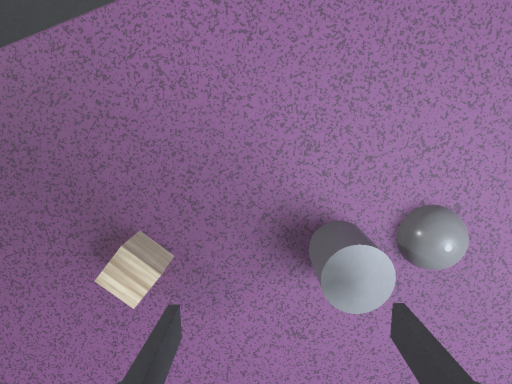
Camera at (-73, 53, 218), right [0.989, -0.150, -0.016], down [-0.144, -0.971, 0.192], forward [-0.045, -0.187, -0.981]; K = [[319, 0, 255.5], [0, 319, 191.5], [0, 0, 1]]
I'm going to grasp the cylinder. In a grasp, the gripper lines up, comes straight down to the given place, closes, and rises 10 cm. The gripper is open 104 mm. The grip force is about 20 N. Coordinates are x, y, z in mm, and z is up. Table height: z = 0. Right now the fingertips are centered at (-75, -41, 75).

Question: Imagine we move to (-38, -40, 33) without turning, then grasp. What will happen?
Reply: It's held firmly, and lifts cleanly.
